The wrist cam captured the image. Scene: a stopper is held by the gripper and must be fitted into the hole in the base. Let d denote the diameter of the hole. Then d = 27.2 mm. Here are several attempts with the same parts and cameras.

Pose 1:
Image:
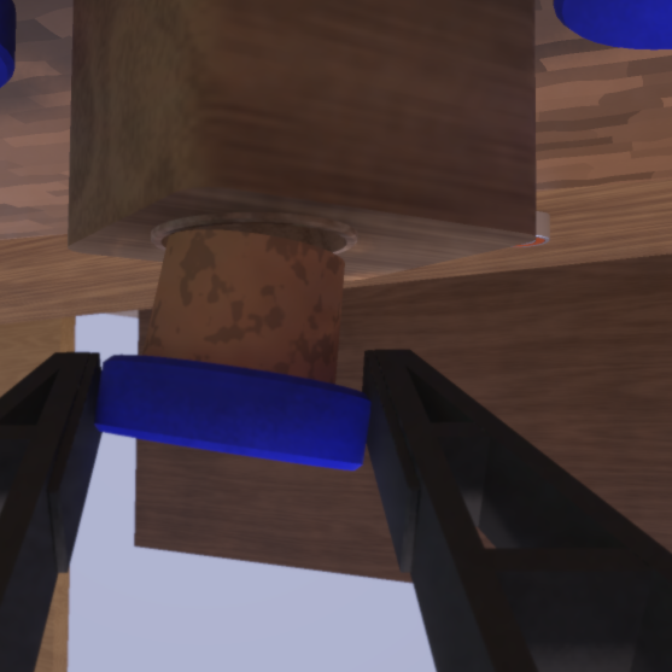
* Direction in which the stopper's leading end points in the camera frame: [0.15, -0.99, 0.06]
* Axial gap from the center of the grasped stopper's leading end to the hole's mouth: 2 mm

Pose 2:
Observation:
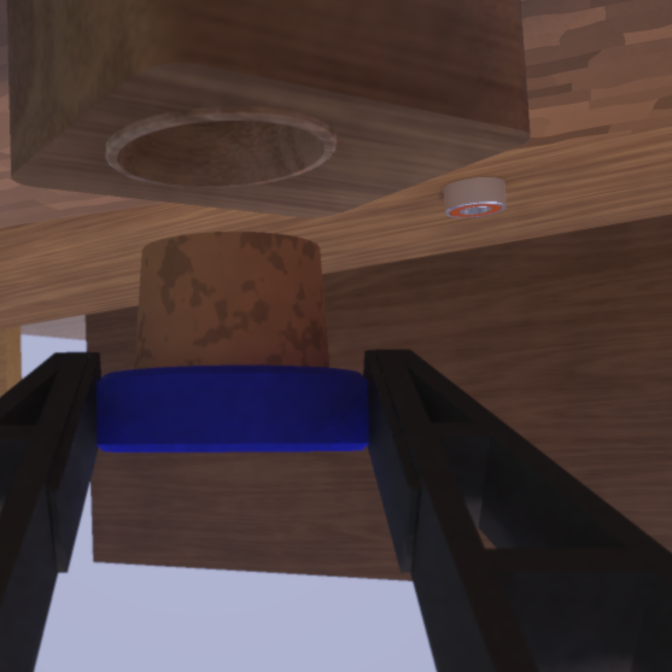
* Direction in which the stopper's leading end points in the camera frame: [-0.01, -1.00, 0.08]
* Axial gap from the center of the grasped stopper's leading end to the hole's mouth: 11 mm

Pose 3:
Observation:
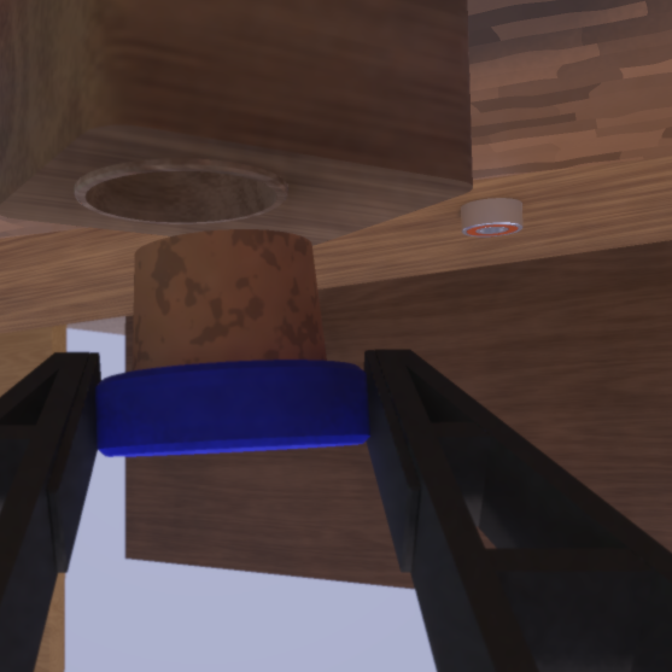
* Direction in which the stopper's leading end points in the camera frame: [-0.05, -0.99, 0.10]
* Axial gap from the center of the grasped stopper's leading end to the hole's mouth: 8 mm

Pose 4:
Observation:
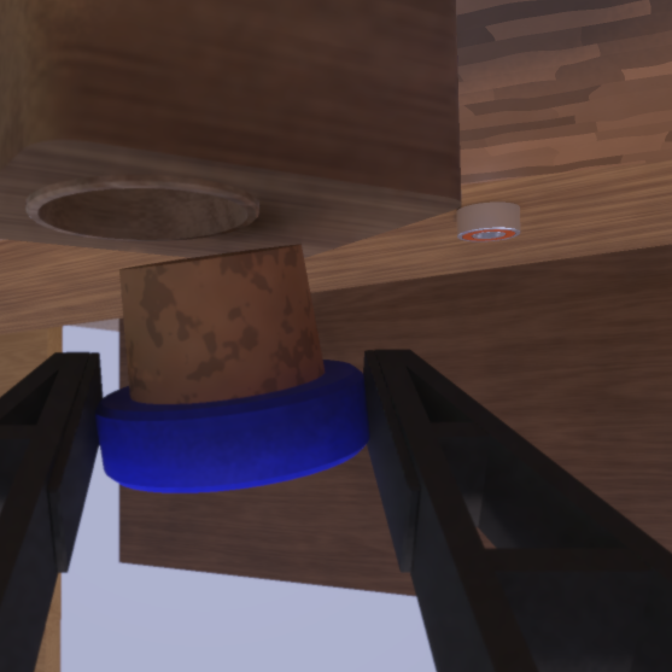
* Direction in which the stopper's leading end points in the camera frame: [-0.14, -0.98, -0.14]
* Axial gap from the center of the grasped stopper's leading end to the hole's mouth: 4 mm

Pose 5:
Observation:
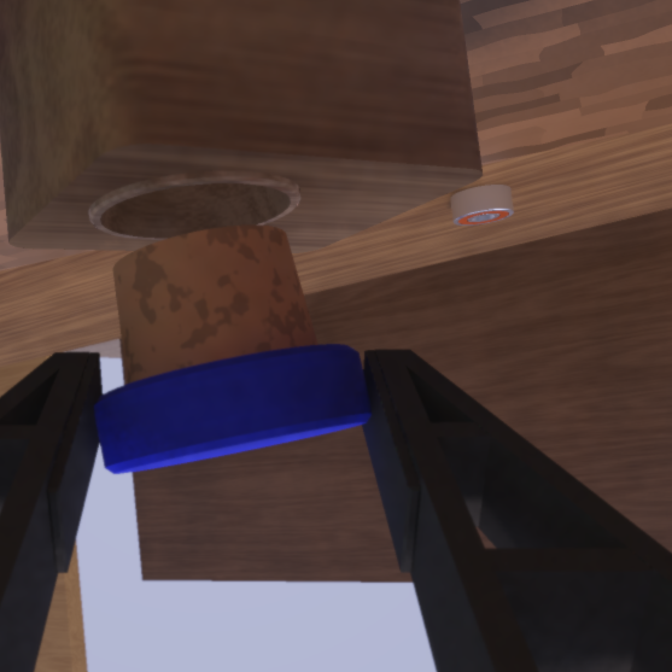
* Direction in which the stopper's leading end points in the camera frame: [-0.20, -0.97, 0.11]
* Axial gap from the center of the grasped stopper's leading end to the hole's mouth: 6 mm
